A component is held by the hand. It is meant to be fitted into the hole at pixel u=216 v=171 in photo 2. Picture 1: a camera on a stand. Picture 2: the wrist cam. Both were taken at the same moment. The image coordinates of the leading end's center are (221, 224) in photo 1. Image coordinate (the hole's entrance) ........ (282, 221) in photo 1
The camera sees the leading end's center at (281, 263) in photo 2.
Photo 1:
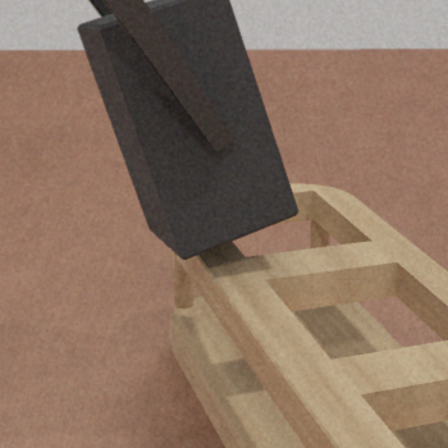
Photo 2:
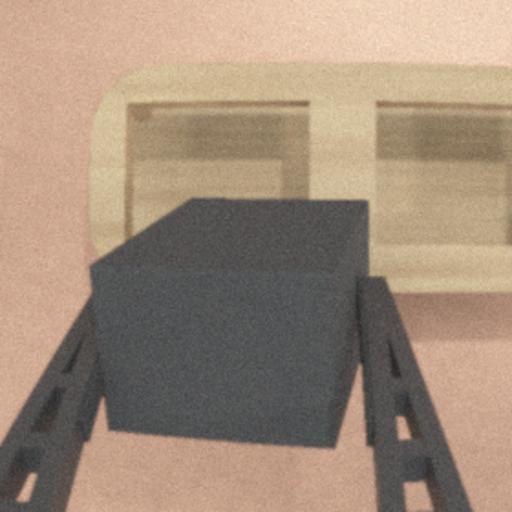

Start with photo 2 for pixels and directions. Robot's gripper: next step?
Tilt the component's rear end 9° right and 15° up in the image, pivoting on its leading end. Move the component 14 mm left and 19 mm up in the image. Then push it straight in.
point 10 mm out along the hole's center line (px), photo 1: (282, 180)
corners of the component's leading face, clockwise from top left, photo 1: (153, 231), (252, 193), (295, 215), (185, 260)
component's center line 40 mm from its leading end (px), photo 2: (227, 337)
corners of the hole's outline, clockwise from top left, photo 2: (126, 102), (309, 100), (309, 244), (124, 244)
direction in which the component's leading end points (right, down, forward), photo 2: [0.16, -0.27, 0.95]
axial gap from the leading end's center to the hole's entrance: 6 mm
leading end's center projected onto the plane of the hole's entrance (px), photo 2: (282, 262)
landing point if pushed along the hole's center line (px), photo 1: (221, 250)
